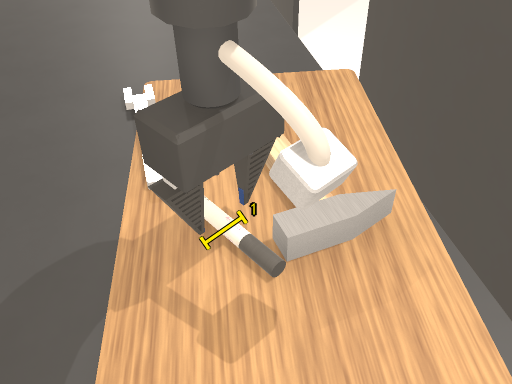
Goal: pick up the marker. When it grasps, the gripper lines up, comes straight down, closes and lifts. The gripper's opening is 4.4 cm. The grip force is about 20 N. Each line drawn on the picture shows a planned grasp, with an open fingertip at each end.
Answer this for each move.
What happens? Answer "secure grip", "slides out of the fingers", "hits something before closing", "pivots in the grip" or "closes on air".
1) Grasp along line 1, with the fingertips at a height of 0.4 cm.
secure grip
